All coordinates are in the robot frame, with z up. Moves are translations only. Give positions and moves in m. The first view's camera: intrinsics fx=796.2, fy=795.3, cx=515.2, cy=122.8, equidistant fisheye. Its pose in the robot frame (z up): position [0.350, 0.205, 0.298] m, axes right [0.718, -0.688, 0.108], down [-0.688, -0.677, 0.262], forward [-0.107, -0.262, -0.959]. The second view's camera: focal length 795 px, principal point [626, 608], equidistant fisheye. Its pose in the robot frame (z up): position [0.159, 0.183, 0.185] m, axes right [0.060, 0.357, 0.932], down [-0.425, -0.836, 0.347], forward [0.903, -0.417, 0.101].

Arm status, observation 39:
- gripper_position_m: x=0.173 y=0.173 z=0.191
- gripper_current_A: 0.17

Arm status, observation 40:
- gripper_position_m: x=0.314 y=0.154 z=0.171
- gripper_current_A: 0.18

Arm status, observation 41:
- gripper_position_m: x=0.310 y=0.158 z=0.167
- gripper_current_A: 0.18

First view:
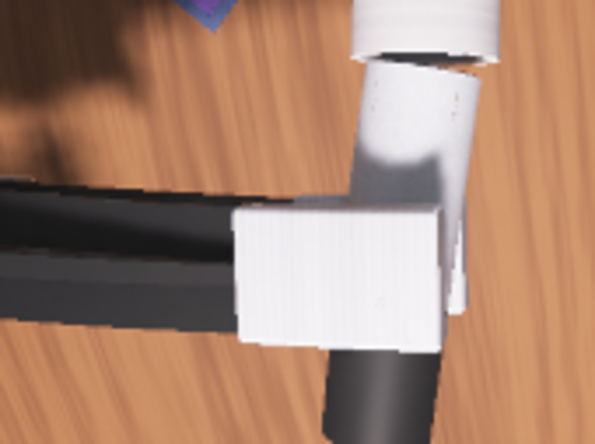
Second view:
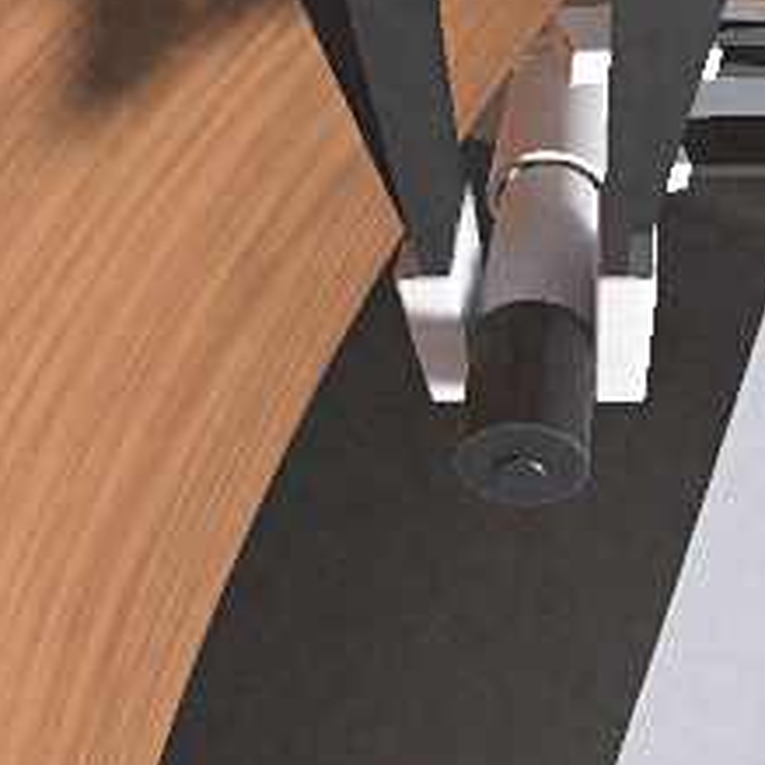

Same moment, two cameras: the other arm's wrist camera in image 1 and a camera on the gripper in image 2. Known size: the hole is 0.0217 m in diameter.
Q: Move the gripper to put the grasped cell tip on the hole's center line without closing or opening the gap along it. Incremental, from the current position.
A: x=0.000 y=0.000 z=0.000
